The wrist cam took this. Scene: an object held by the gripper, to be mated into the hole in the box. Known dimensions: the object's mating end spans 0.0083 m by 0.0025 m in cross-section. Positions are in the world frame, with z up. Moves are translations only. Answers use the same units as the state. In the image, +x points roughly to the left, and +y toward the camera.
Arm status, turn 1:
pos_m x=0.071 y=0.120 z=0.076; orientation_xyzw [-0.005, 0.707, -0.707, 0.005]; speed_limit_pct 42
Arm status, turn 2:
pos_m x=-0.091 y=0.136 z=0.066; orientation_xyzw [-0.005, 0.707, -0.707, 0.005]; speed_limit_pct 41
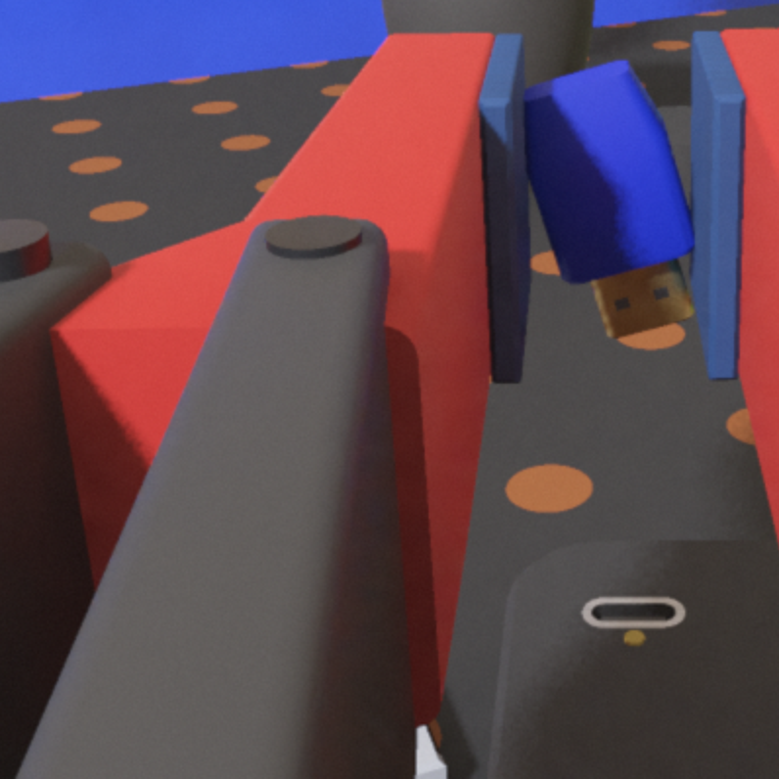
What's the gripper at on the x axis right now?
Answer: -0.091 m
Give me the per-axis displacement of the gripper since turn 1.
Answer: x=-0.162 y=0.016 z=-0.010
